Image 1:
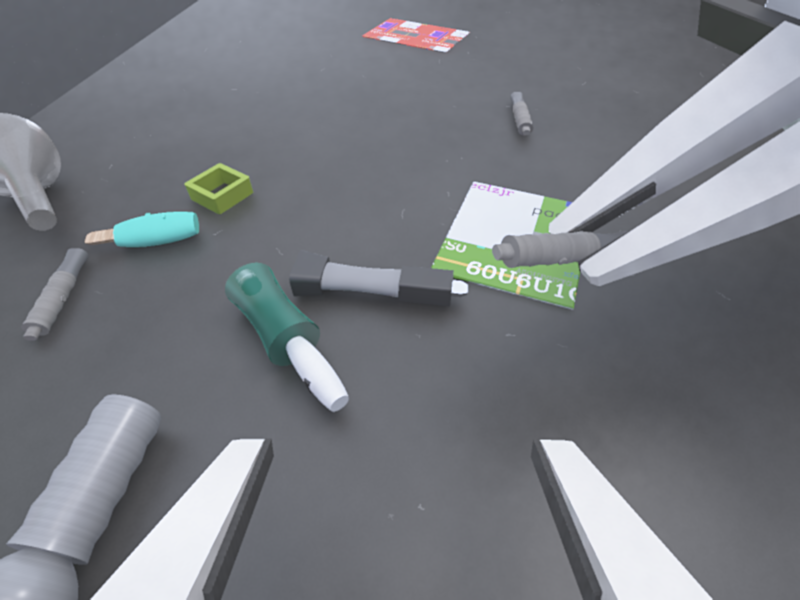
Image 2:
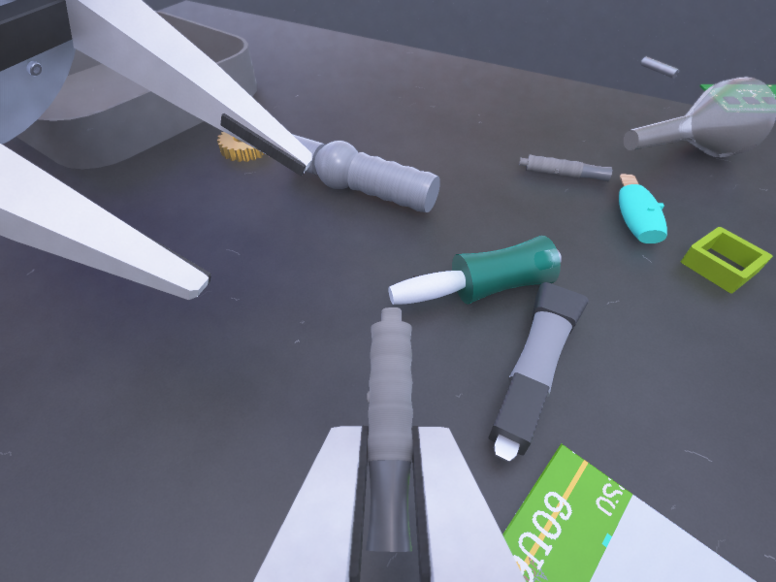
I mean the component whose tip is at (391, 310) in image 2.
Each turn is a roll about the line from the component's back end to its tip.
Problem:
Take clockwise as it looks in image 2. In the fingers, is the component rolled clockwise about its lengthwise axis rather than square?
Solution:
no
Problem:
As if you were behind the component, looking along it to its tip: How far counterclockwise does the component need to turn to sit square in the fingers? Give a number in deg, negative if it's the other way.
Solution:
-12
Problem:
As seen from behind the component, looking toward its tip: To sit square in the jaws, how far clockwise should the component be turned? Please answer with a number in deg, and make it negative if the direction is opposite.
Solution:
12
